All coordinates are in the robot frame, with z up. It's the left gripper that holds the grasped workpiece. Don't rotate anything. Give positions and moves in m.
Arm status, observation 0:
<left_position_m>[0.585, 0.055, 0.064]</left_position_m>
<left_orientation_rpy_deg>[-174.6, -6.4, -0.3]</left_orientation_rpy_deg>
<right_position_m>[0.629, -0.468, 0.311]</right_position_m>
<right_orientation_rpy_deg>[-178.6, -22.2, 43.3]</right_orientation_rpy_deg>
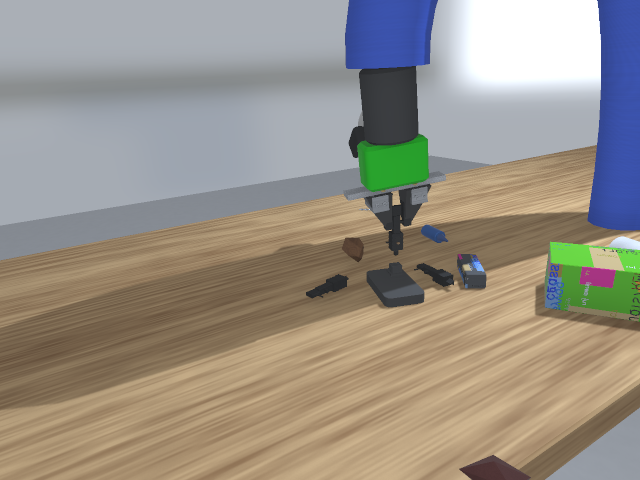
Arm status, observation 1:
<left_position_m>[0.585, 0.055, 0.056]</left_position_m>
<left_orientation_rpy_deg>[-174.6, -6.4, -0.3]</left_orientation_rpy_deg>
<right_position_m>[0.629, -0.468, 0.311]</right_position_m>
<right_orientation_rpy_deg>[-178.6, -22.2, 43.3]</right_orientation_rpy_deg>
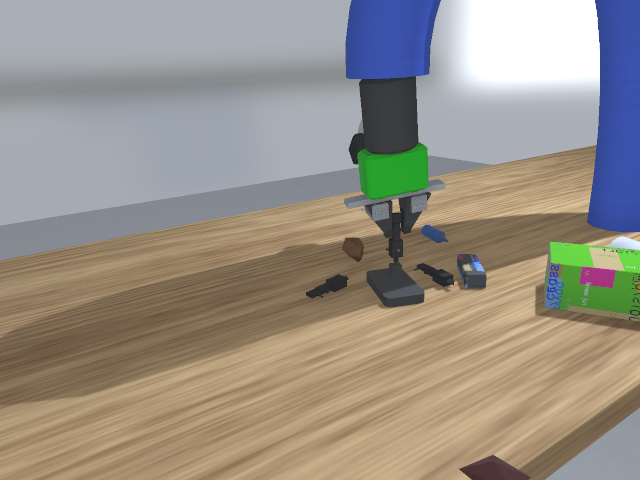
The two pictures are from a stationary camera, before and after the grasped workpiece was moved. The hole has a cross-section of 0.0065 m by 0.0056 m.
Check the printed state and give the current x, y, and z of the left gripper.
[0.585, 0.055, 0.056]
